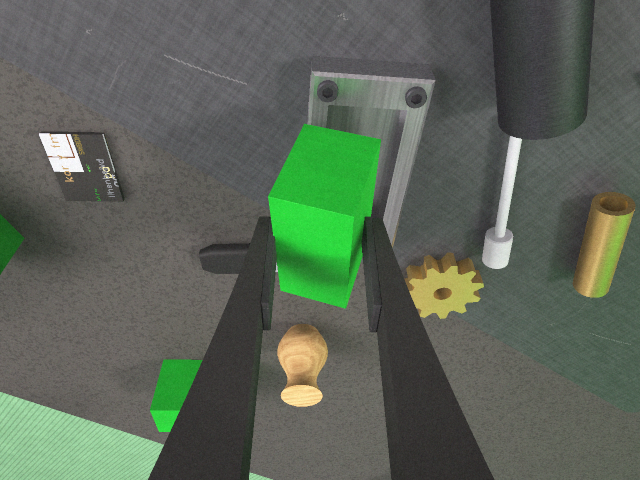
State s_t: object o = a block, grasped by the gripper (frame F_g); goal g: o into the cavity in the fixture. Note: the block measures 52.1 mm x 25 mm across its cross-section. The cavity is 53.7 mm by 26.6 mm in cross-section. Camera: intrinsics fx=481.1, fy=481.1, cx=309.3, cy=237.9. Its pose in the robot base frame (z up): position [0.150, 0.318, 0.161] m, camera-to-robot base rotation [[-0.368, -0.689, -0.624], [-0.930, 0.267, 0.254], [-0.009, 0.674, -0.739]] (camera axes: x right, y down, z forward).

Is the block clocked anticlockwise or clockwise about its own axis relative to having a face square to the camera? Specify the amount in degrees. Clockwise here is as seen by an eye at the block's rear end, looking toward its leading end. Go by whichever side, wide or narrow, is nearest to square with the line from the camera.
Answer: 12° anticlockwise
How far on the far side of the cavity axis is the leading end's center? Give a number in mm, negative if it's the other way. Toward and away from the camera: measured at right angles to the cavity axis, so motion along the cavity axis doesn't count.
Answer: -1.2
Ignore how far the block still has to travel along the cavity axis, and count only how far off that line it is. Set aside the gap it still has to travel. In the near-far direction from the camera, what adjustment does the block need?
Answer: Move it farther from the camera.
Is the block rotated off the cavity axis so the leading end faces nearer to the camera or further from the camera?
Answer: nearer
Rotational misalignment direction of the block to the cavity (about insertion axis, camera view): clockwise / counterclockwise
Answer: counterclockwise
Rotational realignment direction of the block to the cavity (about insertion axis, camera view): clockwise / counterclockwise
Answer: clockwise
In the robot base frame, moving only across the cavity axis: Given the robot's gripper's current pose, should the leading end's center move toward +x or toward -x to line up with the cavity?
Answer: -x
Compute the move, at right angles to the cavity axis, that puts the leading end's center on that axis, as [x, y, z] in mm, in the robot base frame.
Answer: [-2.9, -6.2, 0.0]
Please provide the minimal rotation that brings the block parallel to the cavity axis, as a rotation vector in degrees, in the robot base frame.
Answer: [21, 4, 0]
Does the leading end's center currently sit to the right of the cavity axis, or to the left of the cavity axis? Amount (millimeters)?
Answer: 6.8 mm left
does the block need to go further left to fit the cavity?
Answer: no
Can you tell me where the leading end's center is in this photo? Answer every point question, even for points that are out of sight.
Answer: [339, 187]
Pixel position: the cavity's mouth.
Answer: [357, 174]
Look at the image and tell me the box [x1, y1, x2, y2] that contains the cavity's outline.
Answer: [315, 104, 407, 230]
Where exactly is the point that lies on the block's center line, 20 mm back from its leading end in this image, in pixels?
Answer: [323, 230]
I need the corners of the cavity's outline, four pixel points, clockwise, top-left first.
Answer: [328, 104], [407, 110], [380, 230], [315, 226]
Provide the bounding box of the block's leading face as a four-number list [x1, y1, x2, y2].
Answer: [304, 123, 381, 239]
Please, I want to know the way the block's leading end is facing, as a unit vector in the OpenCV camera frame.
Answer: [0.31, -0.77, 0.56]
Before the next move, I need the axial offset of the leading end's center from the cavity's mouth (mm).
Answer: 8.9
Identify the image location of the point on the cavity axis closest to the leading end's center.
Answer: [358, 188]
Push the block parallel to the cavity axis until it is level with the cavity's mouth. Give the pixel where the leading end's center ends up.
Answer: [338, 173]
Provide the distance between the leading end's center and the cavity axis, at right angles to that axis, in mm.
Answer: 6.9
